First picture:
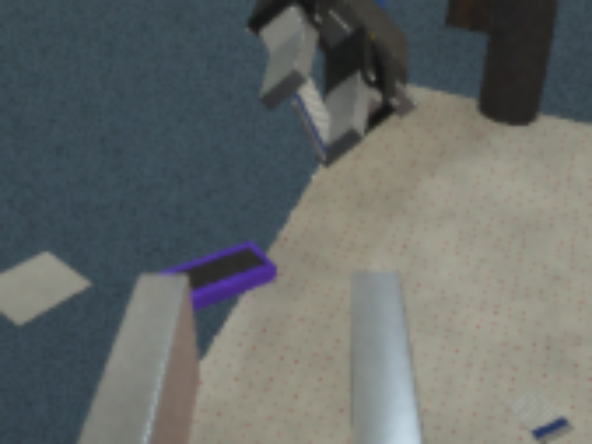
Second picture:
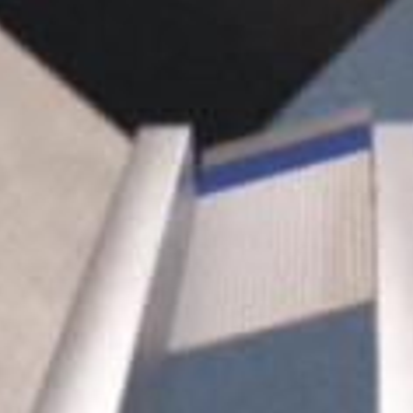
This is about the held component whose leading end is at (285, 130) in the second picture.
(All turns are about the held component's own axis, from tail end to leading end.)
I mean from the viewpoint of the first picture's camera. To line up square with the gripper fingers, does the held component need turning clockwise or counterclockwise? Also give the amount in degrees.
counterclockwise, 18°

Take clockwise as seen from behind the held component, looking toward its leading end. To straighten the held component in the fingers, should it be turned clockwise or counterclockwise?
clockwise

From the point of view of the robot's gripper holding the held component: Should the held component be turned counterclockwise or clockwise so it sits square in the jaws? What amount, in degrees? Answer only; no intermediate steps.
clockwise, 18°
